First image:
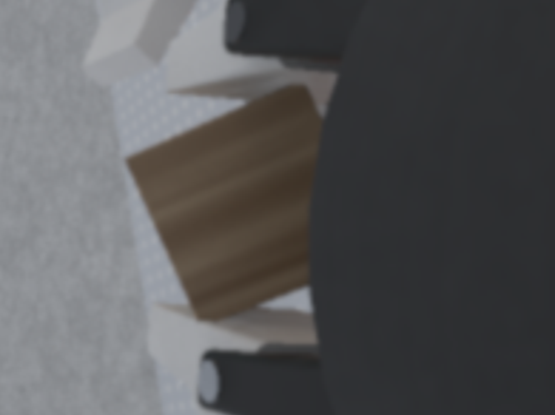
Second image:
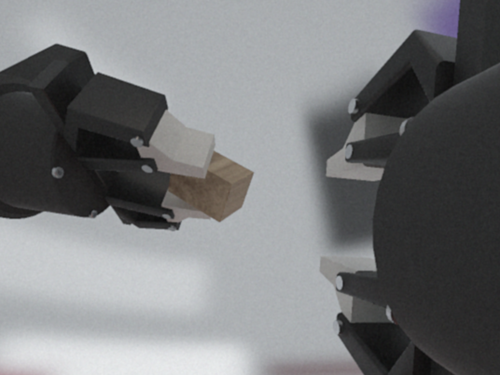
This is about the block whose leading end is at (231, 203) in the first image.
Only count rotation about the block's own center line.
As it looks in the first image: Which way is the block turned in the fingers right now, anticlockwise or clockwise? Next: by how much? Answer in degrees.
28° anticlockwise

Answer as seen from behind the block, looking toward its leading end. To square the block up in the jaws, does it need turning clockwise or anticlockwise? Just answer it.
clockwise

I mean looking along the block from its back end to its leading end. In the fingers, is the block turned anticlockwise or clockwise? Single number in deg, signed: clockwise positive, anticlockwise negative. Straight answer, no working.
-28

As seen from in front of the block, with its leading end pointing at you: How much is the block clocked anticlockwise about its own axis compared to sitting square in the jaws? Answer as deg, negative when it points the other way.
-28
